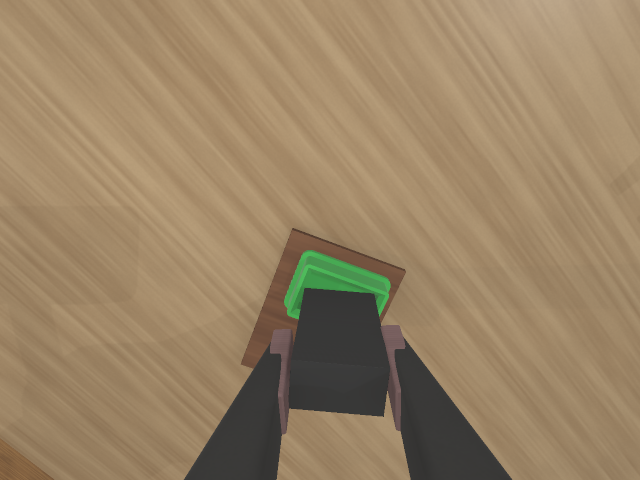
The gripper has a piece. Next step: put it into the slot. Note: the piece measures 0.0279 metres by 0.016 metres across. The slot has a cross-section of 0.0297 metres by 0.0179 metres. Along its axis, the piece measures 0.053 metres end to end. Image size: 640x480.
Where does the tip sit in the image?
(337, 308)
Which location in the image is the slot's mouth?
(337, 304)
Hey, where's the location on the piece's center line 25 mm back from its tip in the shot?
(337, 339)
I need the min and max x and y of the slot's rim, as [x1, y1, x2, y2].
[296, 273, 379, 333]
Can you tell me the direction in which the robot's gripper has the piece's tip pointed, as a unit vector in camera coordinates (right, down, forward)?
[0.04, -0.27, 0.96]
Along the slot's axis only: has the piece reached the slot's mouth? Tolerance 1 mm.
No
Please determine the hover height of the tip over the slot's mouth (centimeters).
0.44
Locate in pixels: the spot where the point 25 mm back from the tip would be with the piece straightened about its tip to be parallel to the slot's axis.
(339, 342)
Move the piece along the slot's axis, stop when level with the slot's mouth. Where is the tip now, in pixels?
(337, 303)
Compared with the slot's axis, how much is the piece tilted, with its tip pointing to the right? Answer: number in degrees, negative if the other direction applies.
1
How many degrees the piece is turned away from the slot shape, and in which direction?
17° counterclockwise
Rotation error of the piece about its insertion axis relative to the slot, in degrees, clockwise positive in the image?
-17
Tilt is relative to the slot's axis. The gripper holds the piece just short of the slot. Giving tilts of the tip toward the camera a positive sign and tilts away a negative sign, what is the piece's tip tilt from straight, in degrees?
-3°
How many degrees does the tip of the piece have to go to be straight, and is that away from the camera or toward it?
3°, toward the camera
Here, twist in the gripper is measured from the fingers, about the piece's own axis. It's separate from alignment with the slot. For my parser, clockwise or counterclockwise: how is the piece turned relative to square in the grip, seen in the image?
clockwise
